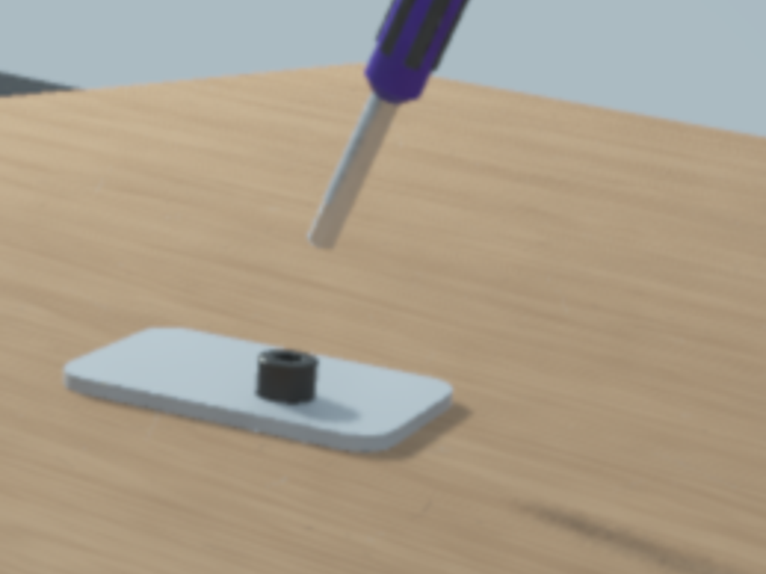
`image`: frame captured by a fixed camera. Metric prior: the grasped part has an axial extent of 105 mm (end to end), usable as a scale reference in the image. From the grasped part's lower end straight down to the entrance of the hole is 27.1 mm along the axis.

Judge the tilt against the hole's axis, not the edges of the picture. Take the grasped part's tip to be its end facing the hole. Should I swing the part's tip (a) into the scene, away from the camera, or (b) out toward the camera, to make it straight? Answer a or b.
b
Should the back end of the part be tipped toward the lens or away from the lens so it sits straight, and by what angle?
Away from the lens, 12°
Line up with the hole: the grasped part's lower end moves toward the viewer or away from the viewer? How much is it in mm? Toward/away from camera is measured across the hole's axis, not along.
Unclear from this view: probably between 3.0 mm toward and 8.0 mm away. I'd look again from closer, or from another side.
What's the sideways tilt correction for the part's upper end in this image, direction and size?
Left, 18°
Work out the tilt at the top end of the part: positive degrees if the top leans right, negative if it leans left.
+18°
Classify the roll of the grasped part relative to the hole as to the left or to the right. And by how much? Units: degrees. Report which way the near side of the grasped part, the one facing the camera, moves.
Unclear from this view: probably between 21° left and 24° right. I'd look again from closer, or from another side.
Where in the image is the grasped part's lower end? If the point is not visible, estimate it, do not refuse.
(319, 243)
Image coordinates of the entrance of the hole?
(288, 356)
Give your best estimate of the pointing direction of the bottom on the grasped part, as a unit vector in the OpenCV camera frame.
[-0.39, 0.80, 0.45]
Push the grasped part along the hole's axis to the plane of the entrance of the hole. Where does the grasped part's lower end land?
(309, 360)
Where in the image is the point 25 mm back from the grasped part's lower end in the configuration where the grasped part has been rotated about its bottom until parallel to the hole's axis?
(329, 131)
